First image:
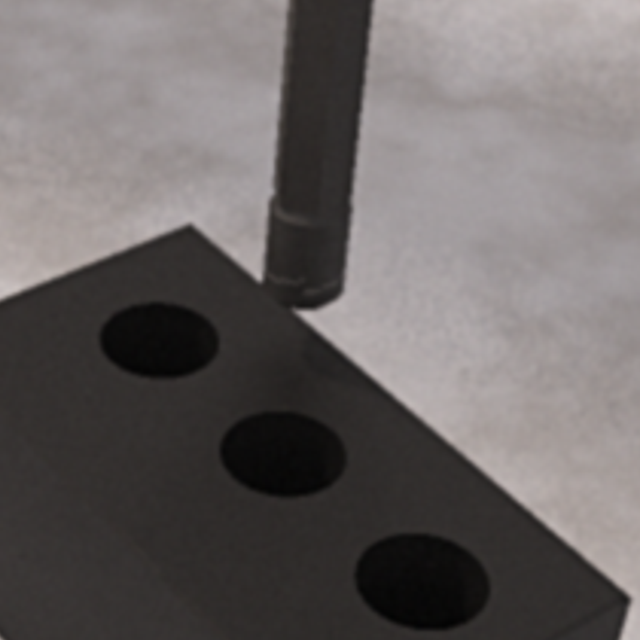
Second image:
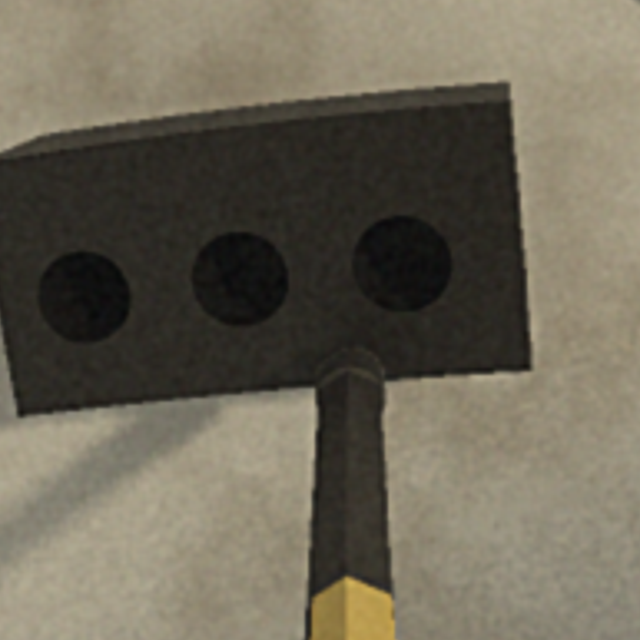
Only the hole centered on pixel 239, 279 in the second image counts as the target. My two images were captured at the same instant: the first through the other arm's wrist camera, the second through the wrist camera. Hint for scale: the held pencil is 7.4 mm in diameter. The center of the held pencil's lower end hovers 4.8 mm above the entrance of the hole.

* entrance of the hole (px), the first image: [283, 453]
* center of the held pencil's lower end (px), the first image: [302, 295]
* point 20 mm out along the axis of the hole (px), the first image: [304, 267]
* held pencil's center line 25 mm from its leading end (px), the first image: [327, 36]
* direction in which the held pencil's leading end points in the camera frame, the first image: [-0.05, 0.80, 0.59]
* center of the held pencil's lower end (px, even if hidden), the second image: [350, 373]
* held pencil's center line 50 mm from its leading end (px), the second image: [351, 563]
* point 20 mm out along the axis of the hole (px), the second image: [207, 318]
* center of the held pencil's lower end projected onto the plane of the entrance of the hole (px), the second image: [354, 363]
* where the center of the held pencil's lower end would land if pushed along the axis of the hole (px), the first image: [297, 336]
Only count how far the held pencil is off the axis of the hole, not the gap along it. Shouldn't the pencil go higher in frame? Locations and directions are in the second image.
Yes
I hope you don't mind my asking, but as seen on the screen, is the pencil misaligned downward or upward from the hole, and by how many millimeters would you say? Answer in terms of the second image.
Downward, 9 mm
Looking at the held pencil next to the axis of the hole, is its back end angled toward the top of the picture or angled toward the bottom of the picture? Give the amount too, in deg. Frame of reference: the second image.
down, 3°
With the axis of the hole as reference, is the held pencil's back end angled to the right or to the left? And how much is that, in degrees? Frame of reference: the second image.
right, 6°
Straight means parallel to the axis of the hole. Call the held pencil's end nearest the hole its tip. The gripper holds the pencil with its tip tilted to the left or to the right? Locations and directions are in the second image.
The tip is tilted to the left.
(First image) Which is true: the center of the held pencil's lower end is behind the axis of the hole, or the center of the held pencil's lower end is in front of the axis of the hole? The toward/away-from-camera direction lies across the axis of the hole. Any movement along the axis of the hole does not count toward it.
behind
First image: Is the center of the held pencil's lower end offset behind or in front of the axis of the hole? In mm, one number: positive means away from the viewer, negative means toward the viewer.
+16
